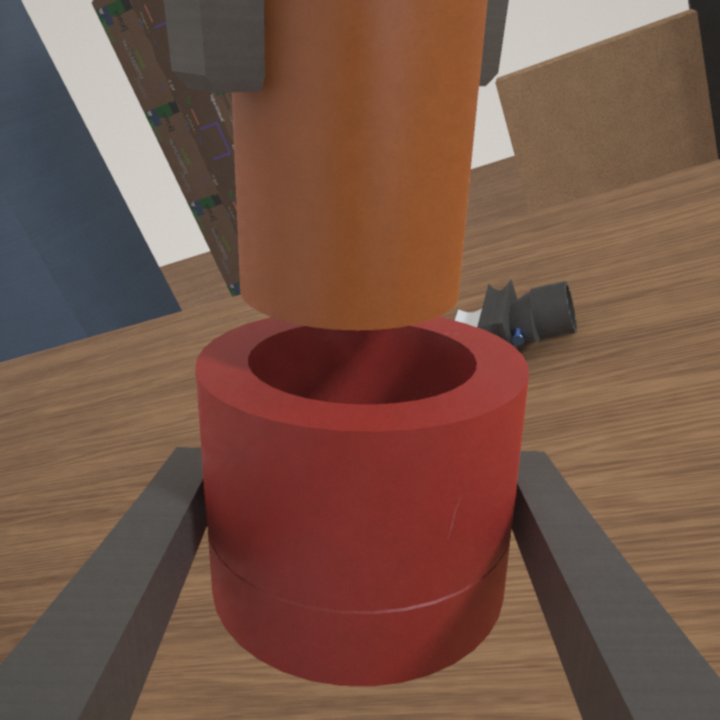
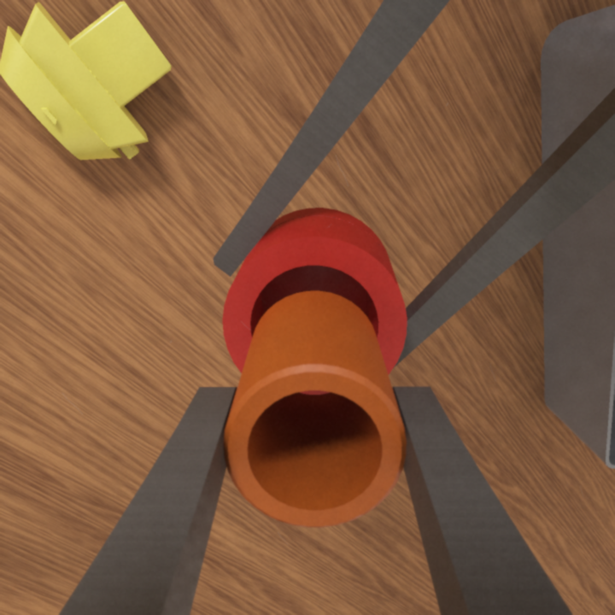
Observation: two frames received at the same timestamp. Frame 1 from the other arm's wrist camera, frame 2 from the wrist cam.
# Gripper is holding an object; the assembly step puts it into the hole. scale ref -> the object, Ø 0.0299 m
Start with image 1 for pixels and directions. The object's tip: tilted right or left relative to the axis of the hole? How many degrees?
Left, 1 deg

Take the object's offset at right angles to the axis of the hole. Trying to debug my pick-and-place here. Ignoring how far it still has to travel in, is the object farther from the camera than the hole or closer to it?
Farther

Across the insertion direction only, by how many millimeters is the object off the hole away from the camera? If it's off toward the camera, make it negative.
+1.9 mm

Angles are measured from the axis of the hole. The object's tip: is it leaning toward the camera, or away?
away

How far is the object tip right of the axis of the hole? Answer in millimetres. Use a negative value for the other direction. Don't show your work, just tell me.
-1.9

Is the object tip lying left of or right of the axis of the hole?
Left
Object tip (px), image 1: (349, 288)
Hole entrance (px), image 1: (362, 356)
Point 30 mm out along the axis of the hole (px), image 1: (366, 132)
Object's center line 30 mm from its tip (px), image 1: (356, 50)
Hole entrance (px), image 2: (314, 326)
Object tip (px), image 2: (314, 352)
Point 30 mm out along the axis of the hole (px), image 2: (310, 382)
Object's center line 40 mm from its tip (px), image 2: (314, 436)
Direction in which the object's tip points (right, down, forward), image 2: [0.01, -0.28, 0.96]
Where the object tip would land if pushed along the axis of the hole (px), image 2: (315, 336)
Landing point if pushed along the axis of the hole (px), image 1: (349, 351)
